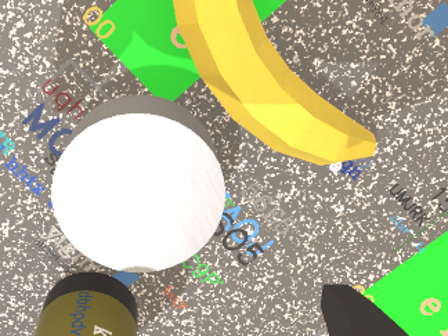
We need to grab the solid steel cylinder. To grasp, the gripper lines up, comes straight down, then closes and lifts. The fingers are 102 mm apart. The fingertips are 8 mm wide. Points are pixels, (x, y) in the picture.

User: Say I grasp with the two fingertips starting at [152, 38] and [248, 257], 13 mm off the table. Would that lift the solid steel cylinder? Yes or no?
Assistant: No
